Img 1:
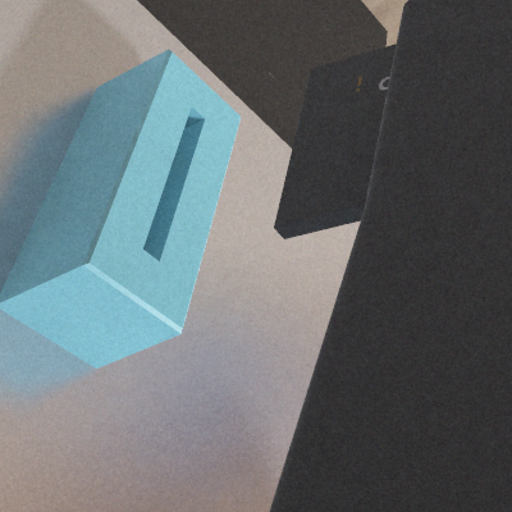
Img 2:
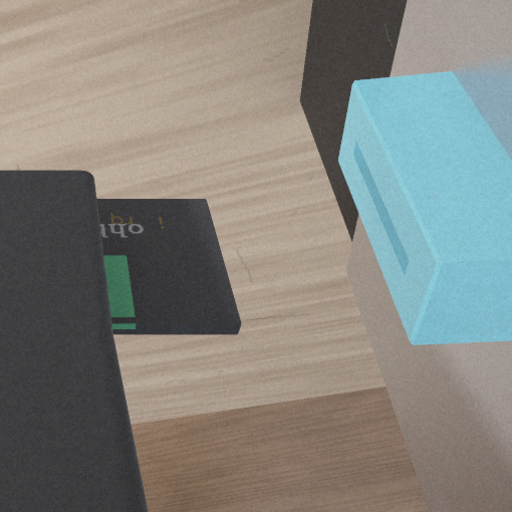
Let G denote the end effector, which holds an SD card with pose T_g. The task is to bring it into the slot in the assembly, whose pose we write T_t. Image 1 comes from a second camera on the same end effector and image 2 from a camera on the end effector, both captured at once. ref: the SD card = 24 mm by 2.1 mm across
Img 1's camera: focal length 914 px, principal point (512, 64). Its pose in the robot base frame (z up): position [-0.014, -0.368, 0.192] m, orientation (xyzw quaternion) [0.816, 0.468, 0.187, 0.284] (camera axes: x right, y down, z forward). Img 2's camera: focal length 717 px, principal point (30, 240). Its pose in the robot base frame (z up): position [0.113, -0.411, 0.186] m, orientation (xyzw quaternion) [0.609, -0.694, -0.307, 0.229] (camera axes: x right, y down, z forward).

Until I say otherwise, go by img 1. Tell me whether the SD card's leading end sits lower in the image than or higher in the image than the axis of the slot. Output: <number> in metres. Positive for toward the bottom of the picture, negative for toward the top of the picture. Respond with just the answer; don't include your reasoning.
0.0028

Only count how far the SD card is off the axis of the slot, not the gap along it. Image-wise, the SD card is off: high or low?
Low

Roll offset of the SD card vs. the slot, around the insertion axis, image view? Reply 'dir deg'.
ccw 2

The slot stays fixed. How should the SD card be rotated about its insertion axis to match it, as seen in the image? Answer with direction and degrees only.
clockwise 2 degrees

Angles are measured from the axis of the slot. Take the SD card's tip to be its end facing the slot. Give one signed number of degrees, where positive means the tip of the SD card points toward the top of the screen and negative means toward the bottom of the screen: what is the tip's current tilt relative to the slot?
9

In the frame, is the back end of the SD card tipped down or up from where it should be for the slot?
down

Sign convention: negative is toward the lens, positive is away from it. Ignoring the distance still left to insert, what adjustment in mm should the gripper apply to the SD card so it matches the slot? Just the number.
7.1

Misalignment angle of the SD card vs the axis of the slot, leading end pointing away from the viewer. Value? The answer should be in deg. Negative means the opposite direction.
-2
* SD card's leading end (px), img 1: (297, 147)
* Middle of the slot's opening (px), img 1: (176, 178)
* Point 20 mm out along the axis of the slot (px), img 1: (302, 118)
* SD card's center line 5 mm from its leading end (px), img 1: (336, 137)
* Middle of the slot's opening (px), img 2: (378, 202)
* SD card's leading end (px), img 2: (221, 261)
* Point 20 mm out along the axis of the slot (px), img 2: (228, 213)
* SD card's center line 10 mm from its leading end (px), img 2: (147, 261)
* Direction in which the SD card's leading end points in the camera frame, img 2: [1.00, 0.00, 0.00]
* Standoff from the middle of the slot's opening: 0.0219 m
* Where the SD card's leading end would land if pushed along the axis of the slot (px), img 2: (392, 250)
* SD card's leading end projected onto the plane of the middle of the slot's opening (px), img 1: (151, 215)
